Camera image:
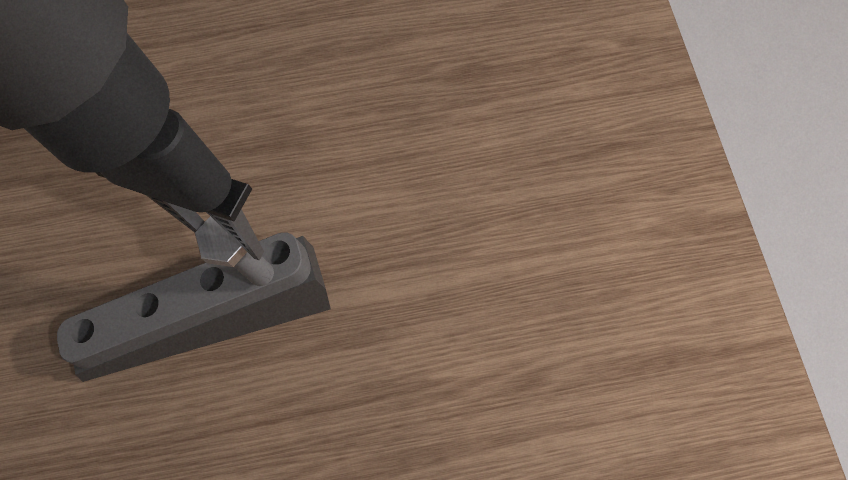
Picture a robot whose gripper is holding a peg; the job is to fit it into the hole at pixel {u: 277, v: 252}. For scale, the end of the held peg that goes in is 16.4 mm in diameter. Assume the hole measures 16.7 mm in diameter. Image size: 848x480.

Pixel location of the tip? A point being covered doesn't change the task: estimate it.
(262, 274)

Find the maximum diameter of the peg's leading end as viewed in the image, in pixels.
20 px

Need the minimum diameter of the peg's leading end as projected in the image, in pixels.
17 px

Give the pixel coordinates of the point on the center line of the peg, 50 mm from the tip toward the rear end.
(234, 248)

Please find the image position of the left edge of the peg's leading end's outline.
(253, 275)

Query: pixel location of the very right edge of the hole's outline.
(289, 251)

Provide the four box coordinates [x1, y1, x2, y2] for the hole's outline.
[265, 240, 289, 264]

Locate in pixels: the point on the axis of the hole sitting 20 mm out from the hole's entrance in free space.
(266, 241)

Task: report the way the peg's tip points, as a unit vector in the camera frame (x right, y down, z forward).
[0.19, 0.34, 0.92]

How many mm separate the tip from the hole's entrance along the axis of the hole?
7.8 mm

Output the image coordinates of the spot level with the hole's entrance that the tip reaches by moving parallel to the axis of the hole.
(267, 278)

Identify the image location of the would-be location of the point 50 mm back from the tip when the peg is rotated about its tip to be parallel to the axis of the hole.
(230, 247)

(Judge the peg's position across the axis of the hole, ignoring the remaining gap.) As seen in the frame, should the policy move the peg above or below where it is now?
Above

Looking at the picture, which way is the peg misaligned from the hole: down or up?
Down

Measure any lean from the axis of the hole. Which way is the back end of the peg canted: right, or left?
It's canted right.

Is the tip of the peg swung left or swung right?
It's swung left.
